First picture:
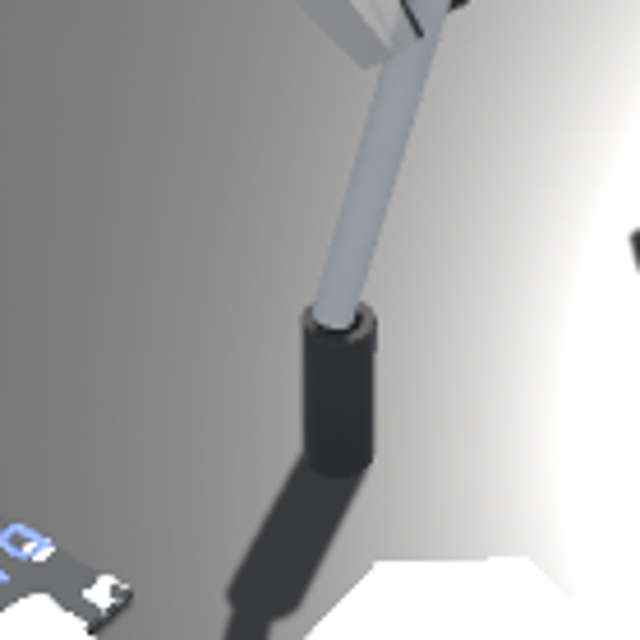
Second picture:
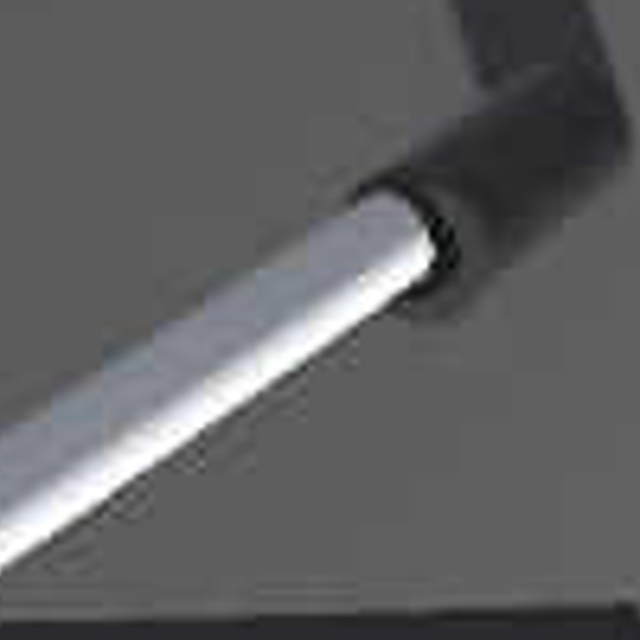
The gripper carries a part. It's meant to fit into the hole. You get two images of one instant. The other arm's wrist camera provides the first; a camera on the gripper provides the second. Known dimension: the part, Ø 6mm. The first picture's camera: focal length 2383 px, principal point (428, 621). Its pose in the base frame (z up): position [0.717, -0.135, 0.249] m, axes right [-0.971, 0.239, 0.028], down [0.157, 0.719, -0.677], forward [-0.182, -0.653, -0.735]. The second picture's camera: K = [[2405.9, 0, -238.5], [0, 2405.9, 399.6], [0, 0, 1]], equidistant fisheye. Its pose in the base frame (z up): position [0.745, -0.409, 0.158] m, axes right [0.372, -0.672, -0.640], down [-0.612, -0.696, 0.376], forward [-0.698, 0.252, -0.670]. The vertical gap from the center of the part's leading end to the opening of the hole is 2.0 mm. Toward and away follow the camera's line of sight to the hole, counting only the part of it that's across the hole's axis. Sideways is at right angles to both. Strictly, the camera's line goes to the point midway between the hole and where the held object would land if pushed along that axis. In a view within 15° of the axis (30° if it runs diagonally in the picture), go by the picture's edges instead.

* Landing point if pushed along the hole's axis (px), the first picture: (333, 325)
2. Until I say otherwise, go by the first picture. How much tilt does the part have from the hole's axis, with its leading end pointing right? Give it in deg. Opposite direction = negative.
-13
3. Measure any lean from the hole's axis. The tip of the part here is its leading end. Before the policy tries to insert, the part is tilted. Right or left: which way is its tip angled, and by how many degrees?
Left, 13 degrees
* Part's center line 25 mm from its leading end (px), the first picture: (373, 176)
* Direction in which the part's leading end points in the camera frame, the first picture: [-0.25, 0.64, 0.73]
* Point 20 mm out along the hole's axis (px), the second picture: (262, 363)
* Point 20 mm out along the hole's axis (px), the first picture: (338, 205)
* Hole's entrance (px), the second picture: (411, 250)
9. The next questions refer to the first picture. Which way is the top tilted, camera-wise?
Toward the camera.
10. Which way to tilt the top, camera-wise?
Away from the camera.
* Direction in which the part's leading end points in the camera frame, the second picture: [0.75, -0.44, 0.49]
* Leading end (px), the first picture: (333, 314)
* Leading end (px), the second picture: (393, 236)
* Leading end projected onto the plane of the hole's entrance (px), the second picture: (407, 226)
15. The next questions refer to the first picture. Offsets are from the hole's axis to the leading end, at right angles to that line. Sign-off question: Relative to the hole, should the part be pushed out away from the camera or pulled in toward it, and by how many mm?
Out away from the camera, 1 mm
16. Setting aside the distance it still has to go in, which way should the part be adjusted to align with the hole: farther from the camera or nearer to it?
Farther
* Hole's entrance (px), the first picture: (338, 318)
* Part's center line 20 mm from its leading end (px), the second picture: (190, 373)
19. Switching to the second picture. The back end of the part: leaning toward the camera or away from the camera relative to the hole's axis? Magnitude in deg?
13° away
